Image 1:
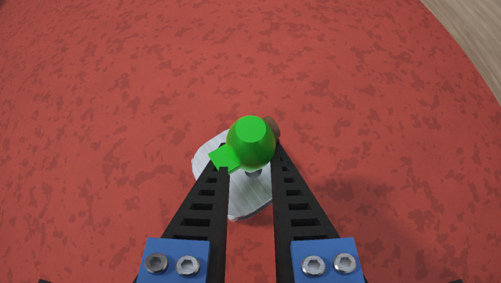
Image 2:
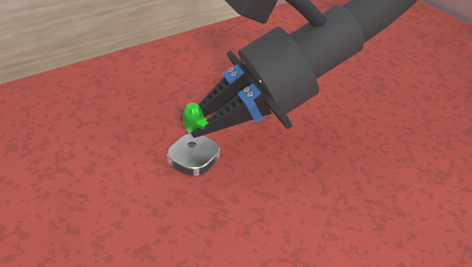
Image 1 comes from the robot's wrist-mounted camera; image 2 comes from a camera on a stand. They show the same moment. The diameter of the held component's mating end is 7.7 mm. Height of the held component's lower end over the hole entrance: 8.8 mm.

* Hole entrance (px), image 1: [253, 169]
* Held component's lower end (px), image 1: [250, 165]
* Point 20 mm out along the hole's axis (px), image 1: [250, 154]
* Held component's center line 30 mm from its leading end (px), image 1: [250, 136]
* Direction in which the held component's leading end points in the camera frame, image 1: [0.00, 0.44, 0.90]
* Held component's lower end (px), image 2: [193, 137]
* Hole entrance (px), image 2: [192, 144]
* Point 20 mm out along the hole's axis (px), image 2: [192, 128]
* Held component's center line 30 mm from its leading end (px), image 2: [192, 111]
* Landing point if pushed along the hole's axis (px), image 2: [193, 144]
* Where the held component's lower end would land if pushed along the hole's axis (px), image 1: [251, 171]
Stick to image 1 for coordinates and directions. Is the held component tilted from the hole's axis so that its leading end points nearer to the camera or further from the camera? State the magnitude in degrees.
Further, 1°
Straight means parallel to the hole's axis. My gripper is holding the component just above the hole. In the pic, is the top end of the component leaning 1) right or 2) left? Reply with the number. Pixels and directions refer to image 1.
1
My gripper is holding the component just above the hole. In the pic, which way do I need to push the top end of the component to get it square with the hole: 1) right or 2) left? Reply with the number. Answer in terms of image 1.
2
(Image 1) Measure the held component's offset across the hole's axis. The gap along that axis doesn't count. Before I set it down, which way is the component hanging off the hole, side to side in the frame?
Left
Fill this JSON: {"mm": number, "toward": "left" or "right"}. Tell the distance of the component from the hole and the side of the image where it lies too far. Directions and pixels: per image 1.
{"mm": 0.9, "toward": "left"}
